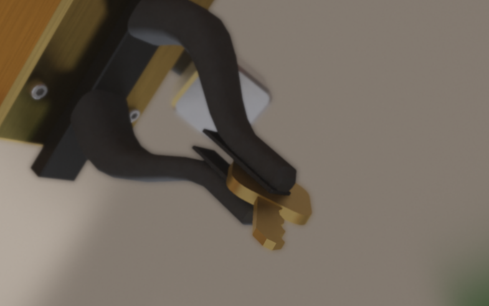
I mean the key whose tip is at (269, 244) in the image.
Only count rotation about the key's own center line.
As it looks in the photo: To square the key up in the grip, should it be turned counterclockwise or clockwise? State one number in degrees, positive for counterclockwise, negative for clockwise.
-6

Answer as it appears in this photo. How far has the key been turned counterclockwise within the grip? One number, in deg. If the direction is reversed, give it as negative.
6
